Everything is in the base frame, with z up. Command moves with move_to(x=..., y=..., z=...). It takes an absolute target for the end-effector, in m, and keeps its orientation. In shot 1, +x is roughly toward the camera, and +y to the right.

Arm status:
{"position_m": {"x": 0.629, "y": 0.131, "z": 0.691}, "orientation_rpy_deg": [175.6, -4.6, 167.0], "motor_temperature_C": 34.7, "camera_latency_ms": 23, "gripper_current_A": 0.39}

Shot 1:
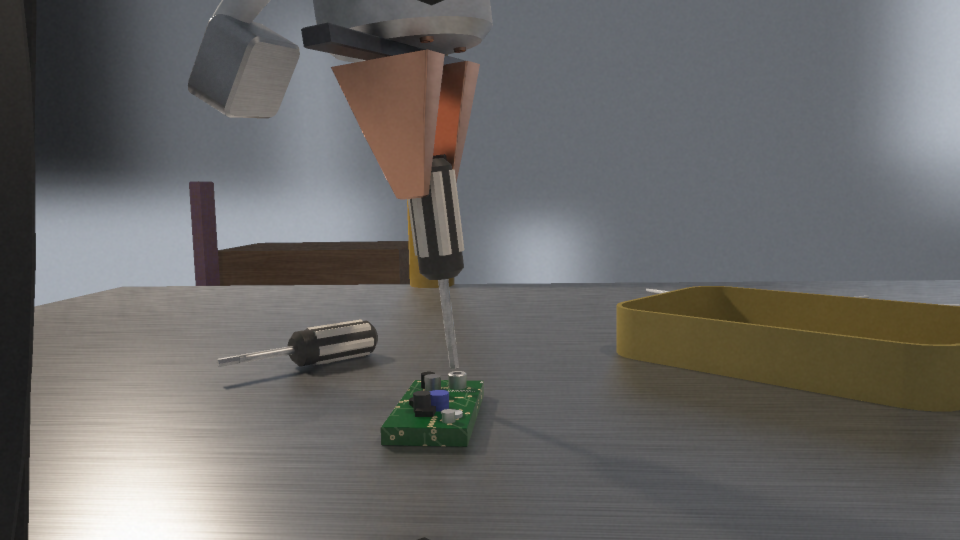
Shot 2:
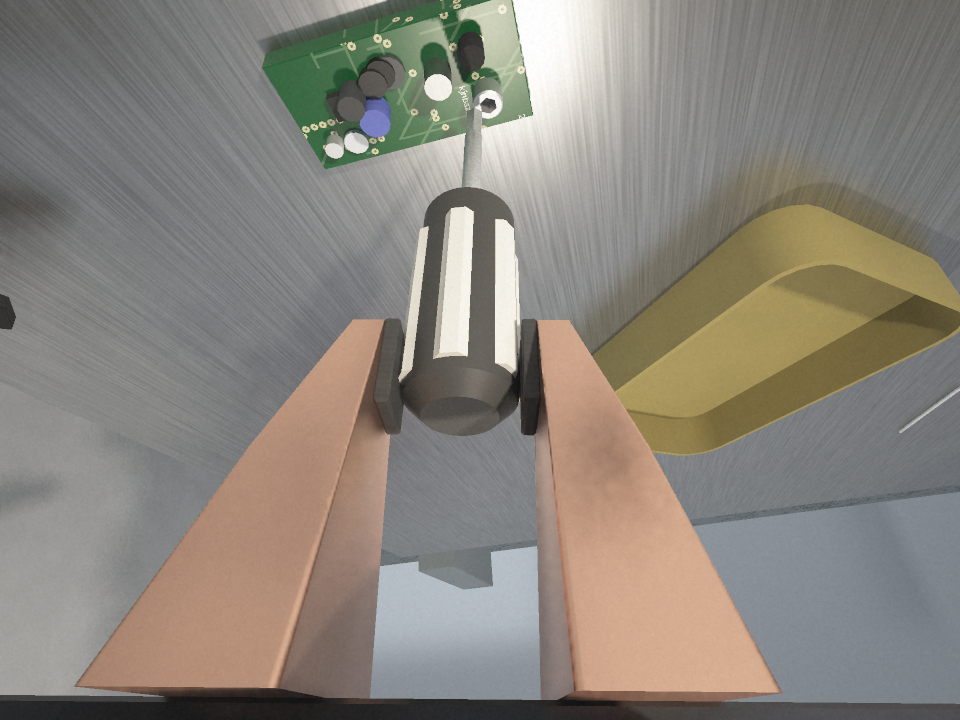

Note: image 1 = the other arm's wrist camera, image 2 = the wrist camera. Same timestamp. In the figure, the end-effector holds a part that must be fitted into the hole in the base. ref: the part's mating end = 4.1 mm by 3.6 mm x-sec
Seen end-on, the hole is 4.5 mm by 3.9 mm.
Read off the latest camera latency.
23 ms
